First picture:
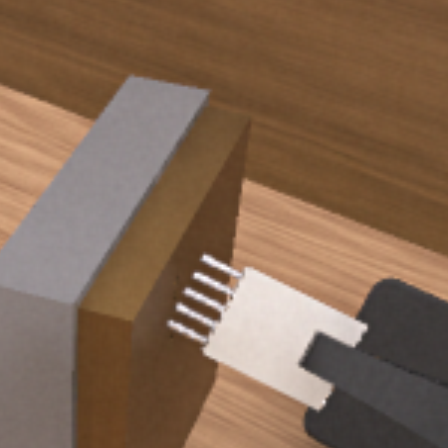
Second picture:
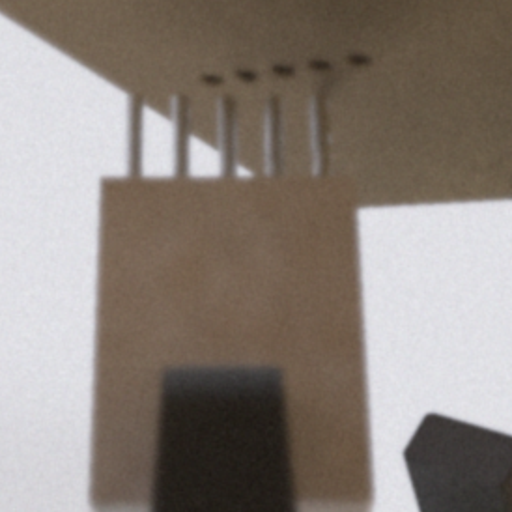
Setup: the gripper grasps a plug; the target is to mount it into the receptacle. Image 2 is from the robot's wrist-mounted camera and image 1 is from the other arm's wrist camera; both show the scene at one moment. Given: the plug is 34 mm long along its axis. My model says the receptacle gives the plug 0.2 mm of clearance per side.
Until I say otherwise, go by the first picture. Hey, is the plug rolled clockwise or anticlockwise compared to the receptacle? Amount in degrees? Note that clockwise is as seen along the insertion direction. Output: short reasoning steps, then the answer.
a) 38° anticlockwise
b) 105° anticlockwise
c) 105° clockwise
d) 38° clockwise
Across its tip, its midline runs from (167, 325) to (204, 254)
Matched to the receptacle, that would run from (170, 316) to (201, 262)
So it's rolled about 38° clockwise
Final answer: d

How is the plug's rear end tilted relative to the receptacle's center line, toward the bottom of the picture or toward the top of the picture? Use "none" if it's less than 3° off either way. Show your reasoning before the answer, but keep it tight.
Tip at (185, 290)
20 mm back along its center line: (277, 335)
If it were straight, that would be at (286, 315)
The difference has a component of 22.2 px toward the bottom of the picture
At about 5.29 px/mm, that's 22.2 / 5.29 = 4.2 mm
Its rear end leans asin(4.2 / 20) = 12° that way, so its tip points toward the top of the picture
Final answer: down

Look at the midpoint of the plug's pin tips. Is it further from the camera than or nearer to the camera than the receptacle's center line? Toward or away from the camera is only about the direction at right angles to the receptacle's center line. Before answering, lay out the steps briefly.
The first picture: tip at (185, 290), receptacle at (174, 308)
The second picture: tip at (227, 100), receptacle at (283, 71)
Let g be the gap along the axis, d the offset away from the first picture's camera, and s the offset downward in the first picture
s ≈ -3.9 mm
In the first picture it looks 1.2 mm out along the axis: 0.98 g + 0.21 d = 1.2
In the second picture it looks 3.0 mm out along the axis: 0.92 g - 0.4 d - 0.02 s = 3.0
Solving: g = 1.9 mm, d = -3.0 mm
Final answer: nearer

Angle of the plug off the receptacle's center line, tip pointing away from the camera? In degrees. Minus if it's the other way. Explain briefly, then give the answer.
If it were straight, the plug would be seen about 78° from end-on
It's seen about 95° from end-on
Its rear end leans 95 - 78 = 17° further from the camera, so its tip points nearer to the camera
Final answer: -17

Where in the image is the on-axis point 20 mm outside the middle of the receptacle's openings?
(273, 332)

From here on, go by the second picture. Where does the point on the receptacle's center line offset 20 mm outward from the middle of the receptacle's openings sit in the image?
(227, 328)

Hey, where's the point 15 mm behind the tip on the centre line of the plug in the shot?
(229, 268)

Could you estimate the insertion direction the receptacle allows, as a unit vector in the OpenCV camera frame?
[0.20, -0.96, 0.18]

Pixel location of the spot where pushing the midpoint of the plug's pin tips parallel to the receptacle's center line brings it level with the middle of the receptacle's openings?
(232, 77)

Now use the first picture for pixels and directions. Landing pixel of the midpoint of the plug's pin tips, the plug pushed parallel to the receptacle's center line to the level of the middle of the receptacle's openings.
(176, 288)
